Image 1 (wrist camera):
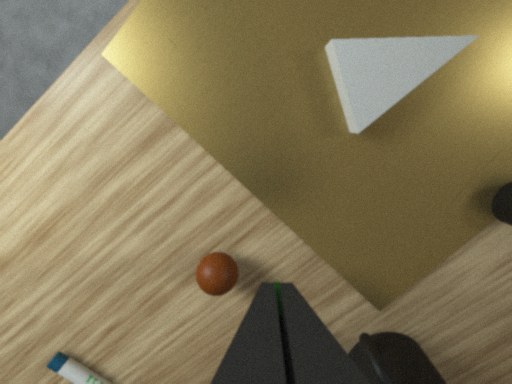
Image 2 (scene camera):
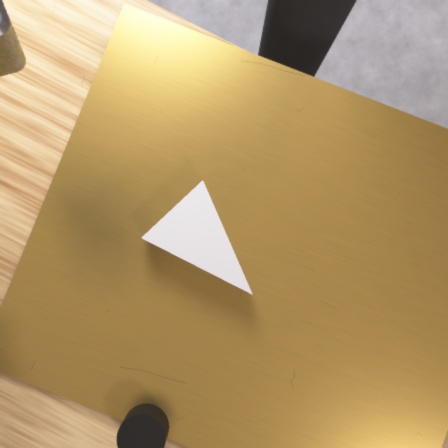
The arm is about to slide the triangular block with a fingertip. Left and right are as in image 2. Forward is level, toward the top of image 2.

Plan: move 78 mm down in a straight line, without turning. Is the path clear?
Yes
